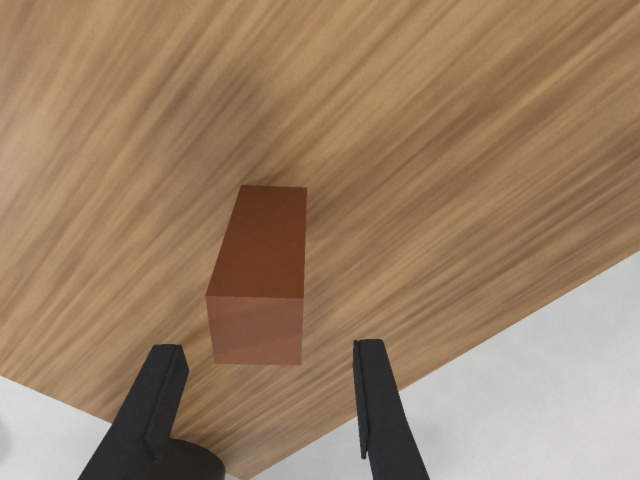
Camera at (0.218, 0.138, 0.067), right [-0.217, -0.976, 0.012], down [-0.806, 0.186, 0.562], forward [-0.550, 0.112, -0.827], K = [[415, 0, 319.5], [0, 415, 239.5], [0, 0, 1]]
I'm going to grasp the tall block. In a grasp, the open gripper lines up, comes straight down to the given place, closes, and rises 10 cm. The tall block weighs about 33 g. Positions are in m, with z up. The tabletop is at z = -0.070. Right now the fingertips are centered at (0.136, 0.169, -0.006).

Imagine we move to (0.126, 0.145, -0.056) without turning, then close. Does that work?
No.

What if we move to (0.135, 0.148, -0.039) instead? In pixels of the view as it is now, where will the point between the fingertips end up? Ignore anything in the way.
(341, 265)

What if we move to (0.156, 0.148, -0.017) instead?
(330, 258)

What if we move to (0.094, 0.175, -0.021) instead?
(289, 402)

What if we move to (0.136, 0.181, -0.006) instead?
(226, 362)

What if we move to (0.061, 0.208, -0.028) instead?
(235, 446)

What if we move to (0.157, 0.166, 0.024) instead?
(232, 408)

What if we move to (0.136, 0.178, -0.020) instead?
(244, 322)
